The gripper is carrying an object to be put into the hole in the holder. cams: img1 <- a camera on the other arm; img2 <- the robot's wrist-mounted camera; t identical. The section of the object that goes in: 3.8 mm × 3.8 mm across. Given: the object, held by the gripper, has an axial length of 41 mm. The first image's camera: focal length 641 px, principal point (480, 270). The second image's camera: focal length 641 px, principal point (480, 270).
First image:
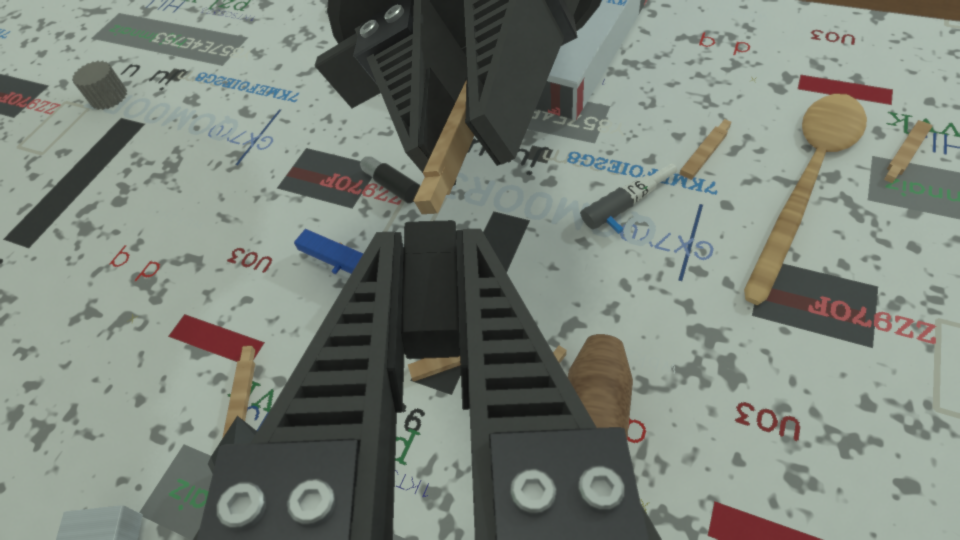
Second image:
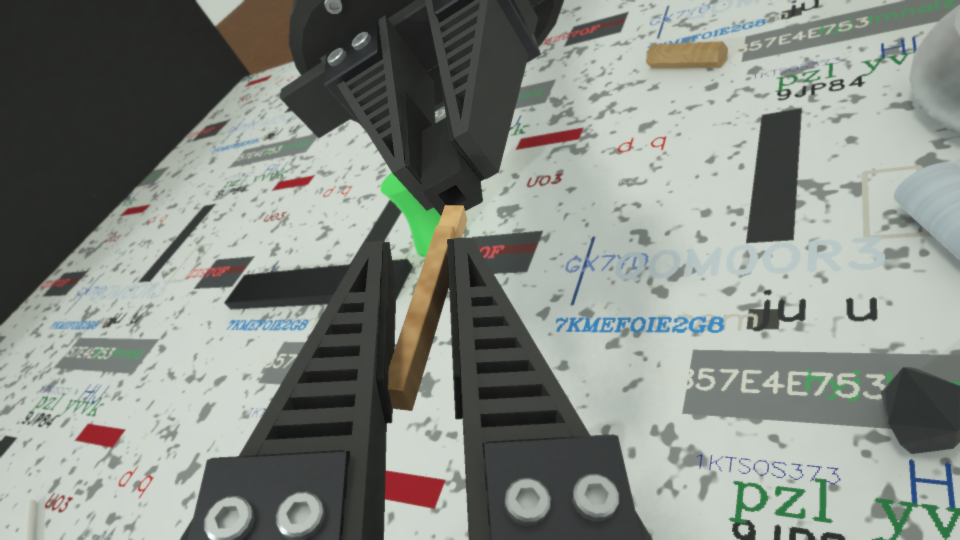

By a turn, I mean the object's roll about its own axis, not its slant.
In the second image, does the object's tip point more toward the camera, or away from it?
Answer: Away
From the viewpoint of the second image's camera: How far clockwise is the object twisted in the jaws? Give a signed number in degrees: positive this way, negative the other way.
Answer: -10
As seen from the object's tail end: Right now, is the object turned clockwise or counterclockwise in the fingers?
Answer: Counterclockwise
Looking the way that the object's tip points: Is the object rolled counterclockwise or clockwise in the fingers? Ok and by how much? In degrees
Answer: 10° counterclockwise
